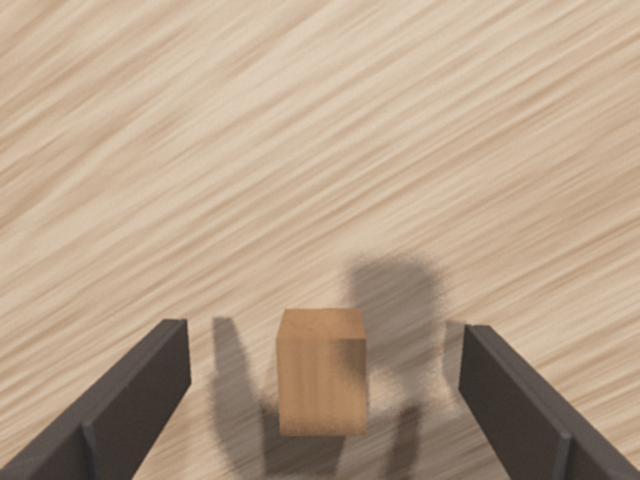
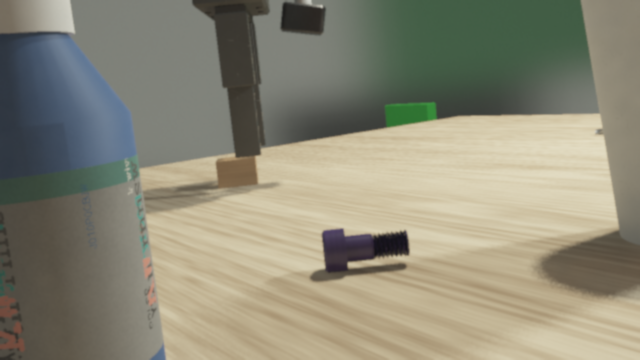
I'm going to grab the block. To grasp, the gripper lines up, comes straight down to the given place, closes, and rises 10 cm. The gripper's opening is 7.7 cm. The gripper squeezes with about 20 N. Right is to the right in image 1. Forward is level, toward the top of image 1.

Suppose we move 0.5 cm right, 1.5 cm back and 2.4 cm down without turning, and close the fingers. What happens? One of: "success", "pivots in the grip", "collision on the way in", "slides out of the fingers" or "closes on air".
success

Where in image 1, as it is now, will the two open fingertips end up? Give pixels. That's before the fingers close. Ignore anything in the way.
(232, 355) and (446, 360)
